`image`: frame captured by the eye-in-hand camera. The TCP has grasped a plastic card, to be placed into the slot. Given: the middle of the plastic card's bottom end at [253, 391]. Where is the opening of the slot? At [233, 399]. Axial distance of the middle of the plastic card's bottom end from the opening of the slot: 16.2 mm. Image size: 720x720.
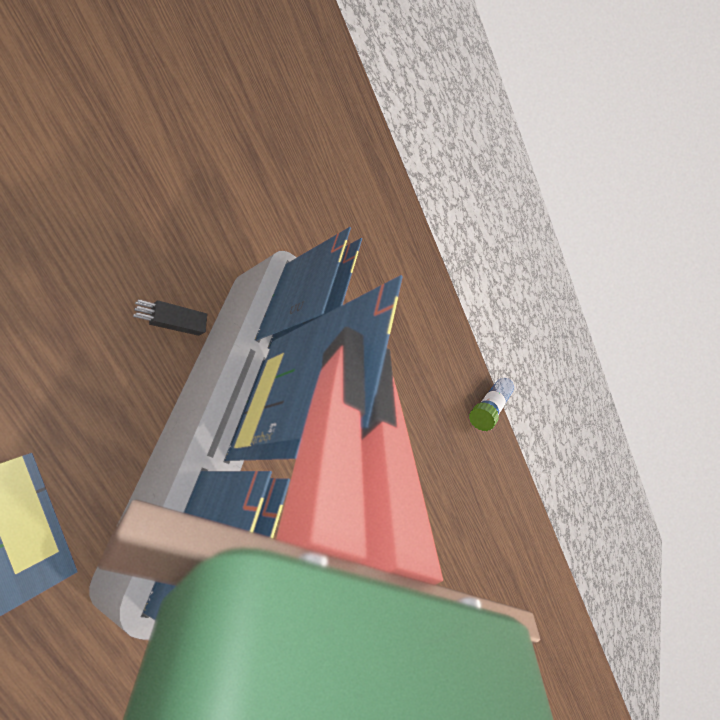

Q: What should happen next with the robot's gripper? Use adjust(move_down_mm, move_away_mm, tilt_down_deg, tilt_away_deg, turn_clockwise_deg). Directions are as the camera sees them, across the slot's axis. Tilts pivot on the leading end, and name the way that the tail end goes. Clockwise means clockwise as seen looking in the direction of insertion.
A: adjust(1.6, -1.8, 3, 4, 0)
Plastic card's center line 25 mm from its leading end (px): [282, 381]
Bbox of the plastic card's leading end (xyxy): [231, 343, 272, 445]
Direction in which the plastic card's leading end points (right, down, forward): [-0.65, 0.23, 0.72]
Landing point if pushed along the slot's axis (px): [235, 395]
